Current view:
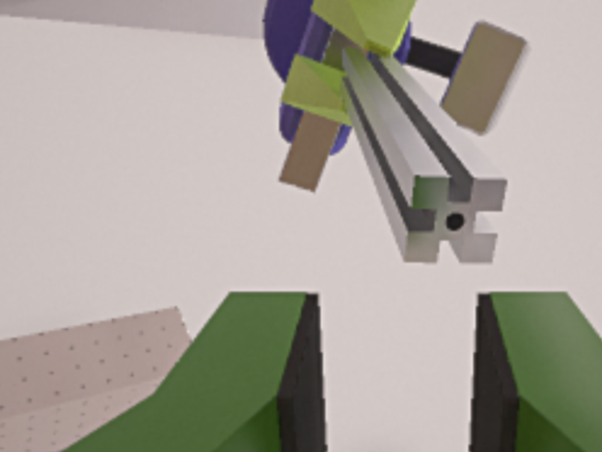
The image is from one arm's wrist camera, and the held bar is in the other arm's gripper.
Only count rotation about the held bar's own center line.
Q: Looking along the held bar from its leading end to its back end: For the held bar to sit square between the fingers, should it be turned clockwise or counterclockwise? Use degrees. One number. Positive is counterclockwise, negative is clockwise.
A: -17
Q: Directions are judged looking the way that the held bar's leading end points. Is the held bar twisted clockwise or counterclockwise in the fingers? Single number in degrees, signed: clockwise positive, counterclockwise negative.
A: 17
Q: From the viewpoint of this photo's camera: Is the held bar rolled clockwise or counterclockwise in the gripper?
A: Counterclockwise
